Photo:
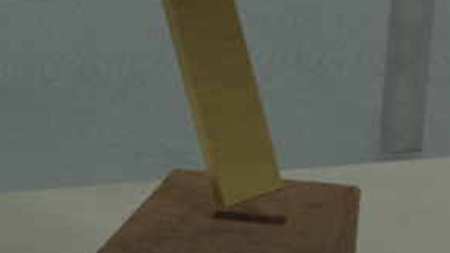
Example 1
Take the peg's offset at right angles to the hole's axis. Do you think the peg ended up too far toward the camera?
Yes
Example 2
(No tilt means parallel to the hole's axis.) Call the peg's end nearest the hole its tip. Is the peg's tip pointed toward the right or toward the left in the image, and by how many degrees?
Toward the right, 18°
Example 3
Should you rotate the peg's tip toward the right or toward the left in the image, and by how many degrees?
Toward the left, 18°
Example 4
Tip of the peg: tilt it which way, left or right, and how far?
18° to the left
